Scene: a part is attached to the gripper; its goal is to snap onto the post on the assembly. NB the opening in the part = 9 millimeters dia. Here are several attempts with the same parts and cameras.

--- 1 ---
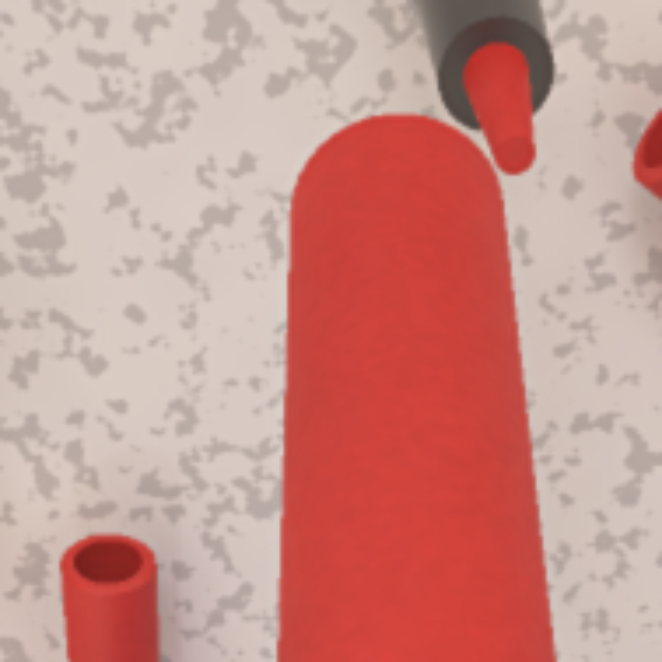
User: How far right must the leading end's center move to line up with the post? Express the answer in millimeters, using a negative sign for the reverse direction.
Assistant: 7.5

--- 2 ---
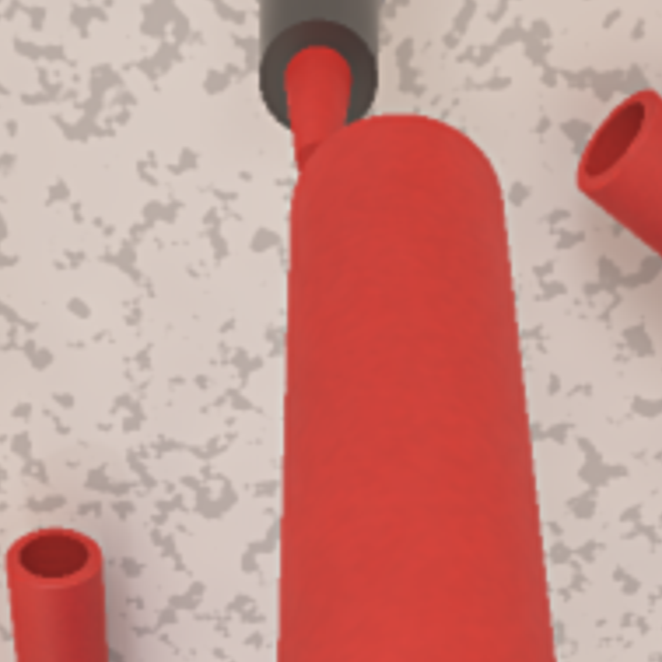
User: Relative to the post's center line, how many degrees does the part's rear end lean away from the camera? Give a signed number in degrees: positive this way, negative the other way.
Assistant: 0
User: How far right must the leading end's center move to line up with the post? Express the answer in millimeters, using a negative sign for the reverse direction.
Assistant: -4.7

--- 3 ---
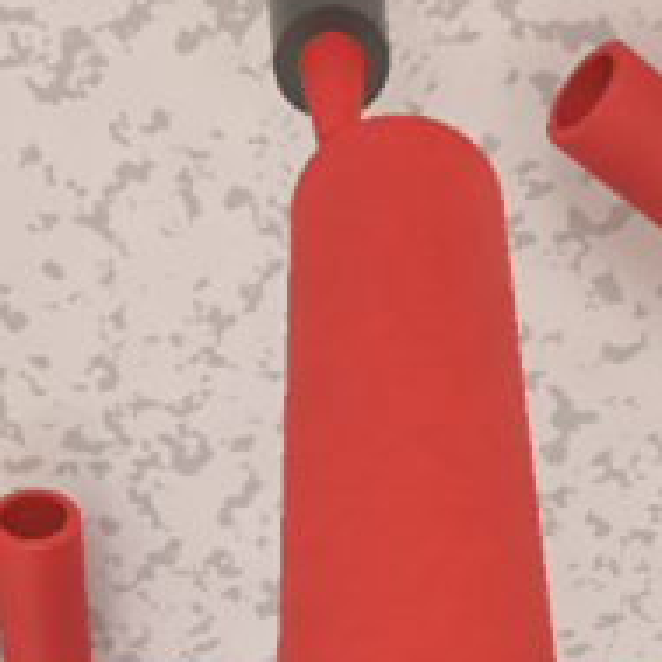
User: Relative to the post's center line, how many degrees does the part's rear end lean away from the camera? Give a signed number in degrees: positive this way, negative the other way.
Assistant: -2
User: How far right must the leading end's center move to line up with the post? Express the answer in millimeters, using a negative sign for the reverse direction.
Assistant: -3.0

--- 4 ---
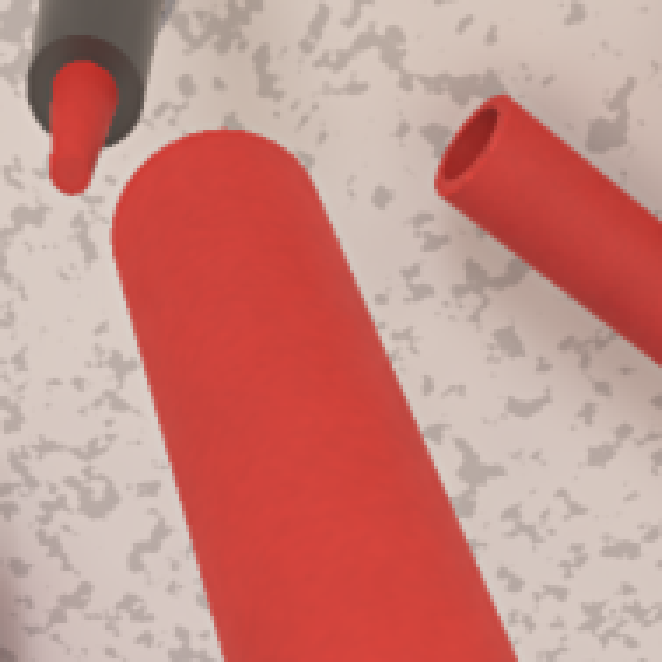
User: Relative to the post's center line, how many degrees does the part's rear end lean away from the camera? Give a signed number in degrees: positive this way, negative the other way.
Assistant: -3
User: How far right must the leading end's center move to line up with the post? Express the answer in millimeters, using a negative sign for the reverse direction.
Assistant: -9.0

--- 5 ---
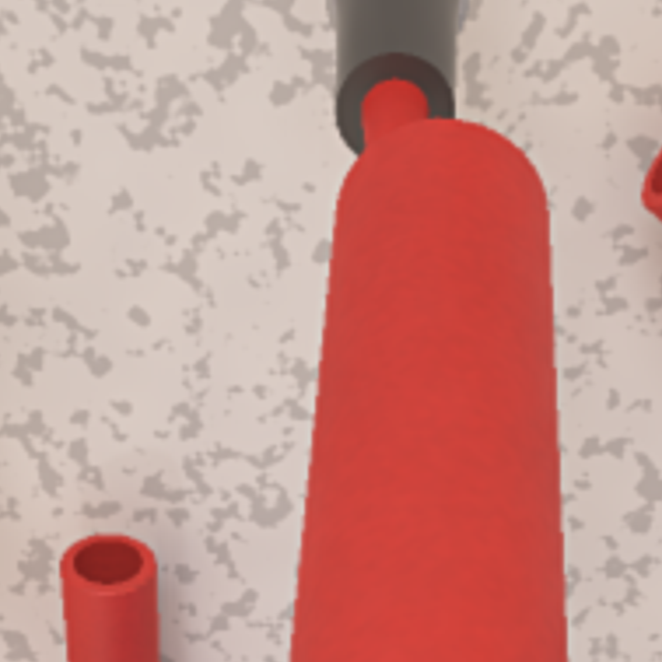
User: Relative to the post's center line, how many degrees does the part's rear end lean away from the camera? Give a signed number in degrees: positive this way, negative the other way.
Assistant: -1
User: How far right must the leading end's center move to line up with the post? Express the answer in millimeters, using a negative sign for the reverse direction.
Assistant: -2.9

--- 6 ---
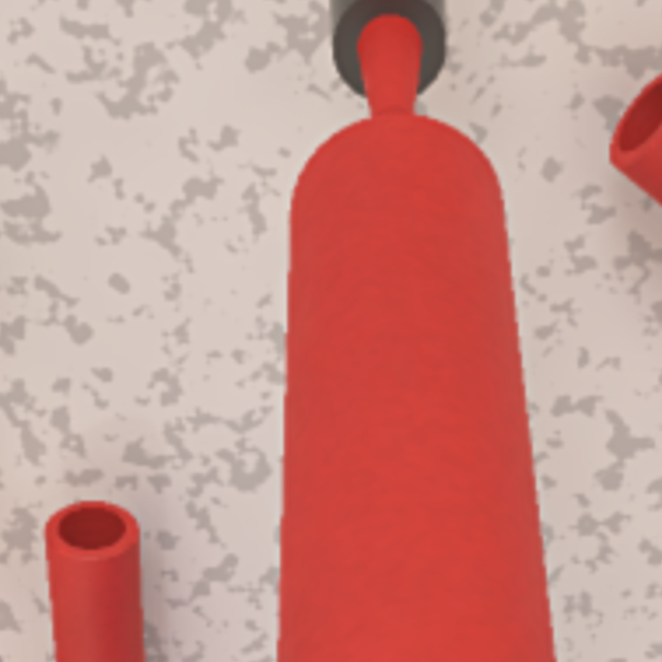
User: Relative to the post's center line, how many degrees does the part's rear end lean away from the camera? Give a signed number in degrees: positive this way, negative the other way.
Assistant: 0
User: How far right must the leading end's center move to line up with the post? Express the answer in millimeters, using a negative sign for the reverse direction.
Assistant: 0.0

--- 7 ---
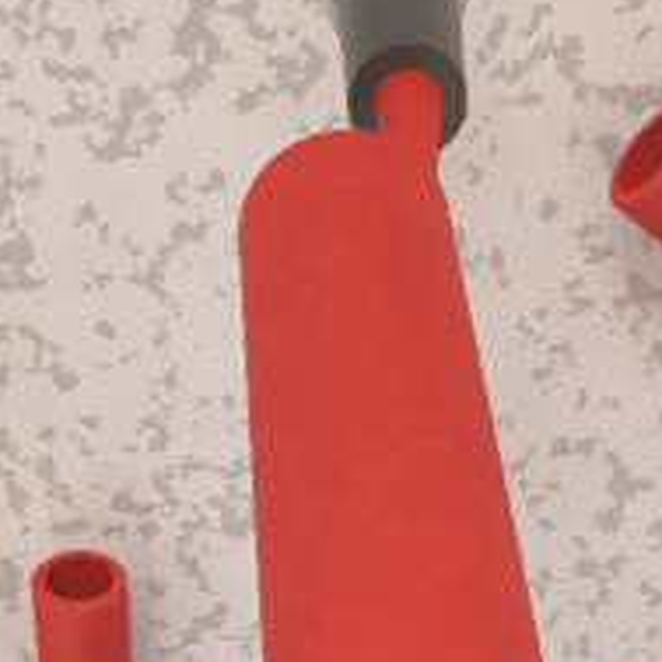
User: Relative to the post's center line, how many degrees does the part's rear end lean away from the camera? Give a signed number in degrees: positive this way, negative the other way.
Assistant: -1
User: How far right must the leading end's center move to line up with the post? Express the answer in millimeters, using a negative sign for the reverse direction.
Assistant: 4.4

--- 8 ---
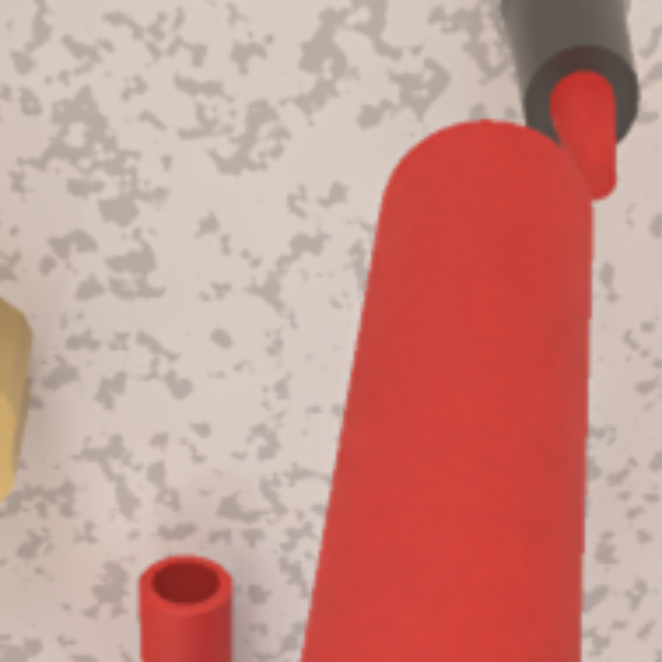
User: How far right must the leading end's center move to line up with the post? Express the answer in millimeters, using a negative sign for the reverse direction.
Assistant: 6.8
